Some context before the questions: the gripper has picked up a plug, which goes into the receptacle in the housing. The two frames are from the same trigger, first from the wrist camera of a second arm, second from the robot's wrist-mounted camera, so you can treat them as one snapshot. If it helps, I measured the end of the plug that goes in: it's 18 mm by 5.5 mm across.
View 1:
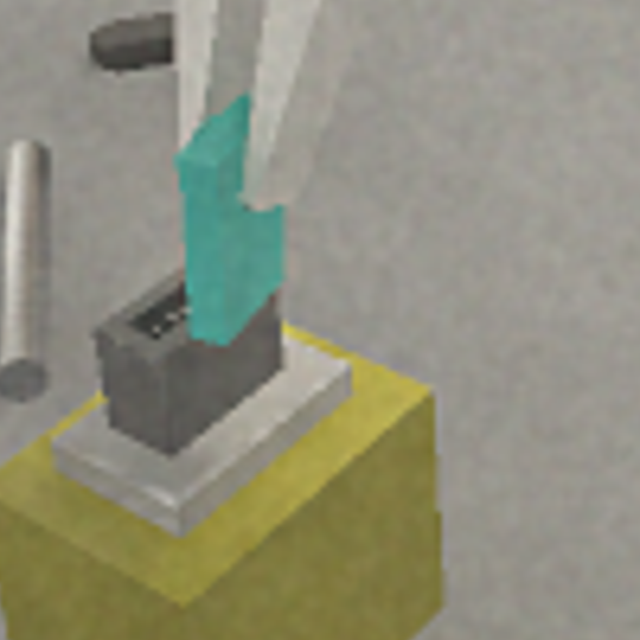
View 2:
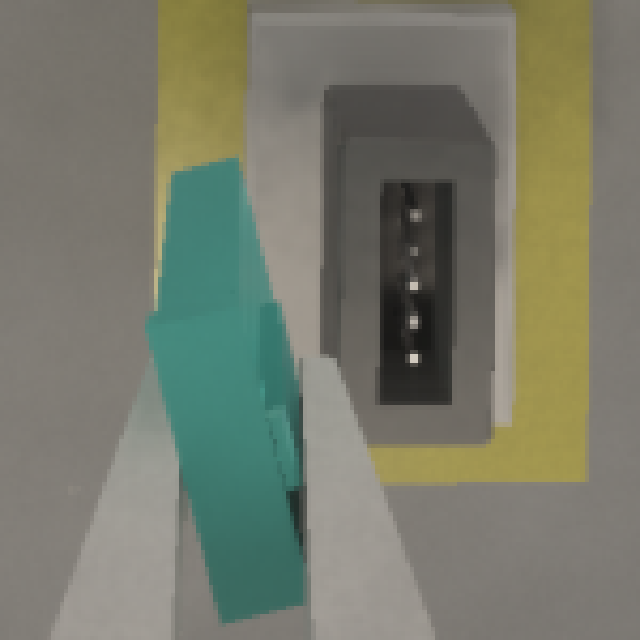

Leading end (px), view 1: (239, 307)
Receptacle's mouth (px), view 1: (185, 300)
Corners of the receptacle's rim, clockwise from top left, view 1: (124, 325), (213, 262), (244, 275), (156, 340)
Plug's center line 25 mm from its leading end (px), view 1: (231, 149)
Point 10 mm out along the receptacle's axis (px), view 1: (177, 243)
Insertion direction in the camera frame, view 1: [0.06, 0.86, 0.51]
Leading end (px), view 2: (232, 271)
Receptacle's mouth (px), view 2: (416, 293)
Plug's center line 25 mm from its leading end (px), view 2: (230, 438)
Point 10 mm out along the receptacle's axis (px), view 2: (433, 342)
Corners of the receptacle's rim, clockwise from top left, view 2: (380, 181), (455, 181), (452, 405), (378, 405)
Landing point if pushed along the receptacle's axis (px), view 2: (229, 236)
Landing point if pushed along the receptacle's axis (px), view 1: (244, 354)
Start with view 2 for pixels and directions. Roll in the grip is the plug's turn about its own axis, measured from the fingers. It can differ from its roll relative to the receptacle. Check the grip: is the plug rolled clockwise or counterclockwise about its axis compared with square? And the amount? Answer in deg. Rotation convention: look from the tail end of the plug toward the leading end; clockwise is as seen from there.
Counterclockwise, 14°
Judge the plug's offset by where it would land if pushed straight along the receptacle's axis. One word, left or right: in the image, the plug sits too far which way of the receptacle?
left
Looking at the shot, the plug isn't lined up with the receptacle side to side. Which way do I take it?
Right
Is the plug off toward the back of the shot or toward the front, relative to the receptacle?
Toward the front
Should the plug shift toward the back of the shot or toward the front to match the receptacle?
Toward the back
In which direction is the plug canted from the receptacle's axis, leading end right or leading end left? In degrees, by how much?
Right, 2°
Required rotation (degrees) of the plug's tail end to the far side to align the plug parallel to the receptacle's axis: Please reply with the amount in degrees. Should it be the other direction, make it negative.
-3
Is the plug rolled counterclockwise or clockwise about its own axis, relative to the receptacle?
Counterclockwise
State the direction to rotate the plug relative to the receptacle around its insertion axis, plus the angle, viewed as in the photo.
clockwise, 15°
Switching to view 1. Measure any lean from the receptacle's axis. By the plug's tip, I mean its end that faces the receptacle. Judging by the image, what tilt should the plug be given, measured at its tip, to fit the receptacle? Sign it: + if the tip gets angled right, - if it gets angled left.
4°
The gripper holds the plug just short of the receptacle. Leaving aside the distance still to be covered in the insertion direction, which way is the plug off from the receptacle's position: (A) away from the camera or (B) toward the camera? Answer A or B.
B
